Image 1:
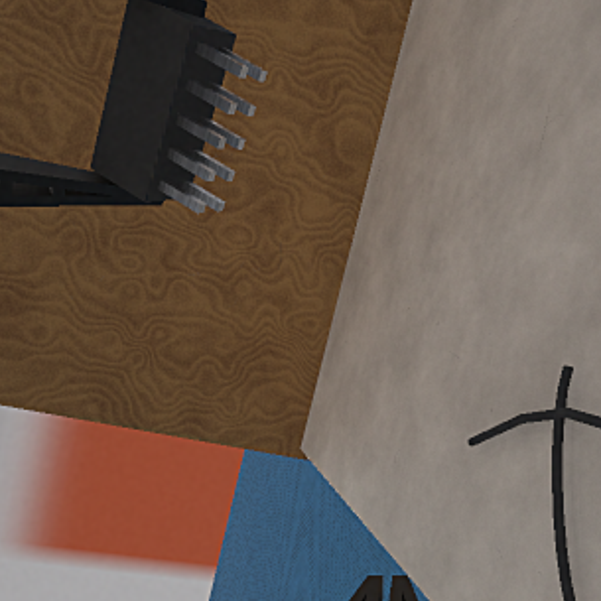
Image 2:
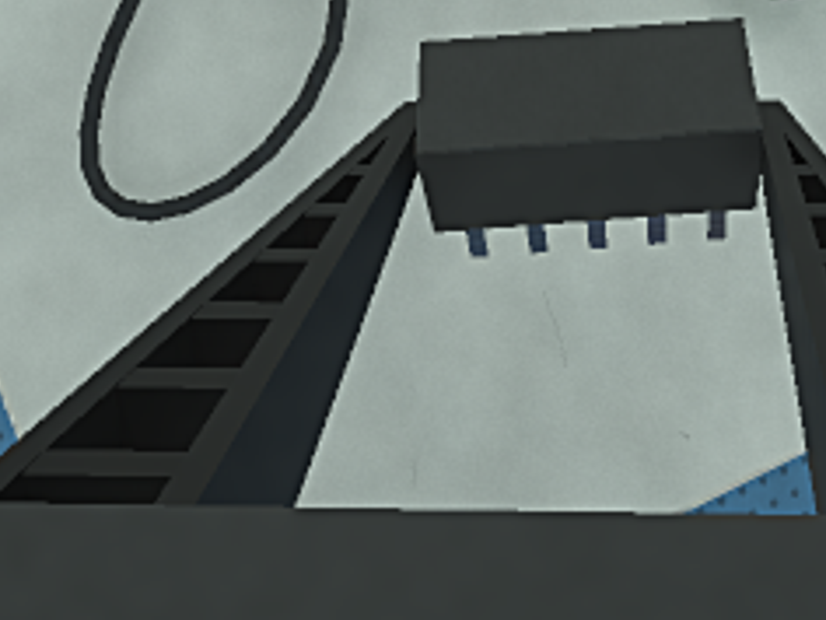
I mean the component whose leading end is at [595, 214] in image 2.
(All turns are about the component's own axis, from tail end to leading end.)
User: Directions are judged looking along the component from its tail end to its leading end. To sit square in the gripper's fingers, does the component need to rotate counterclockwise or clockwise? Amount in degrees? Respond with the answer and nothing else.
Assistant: Clockwise, 5°
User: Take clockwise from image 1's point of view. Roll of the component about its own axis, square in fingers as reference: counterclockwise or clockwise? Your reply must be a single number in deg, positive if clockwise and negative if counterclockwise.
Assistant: 5
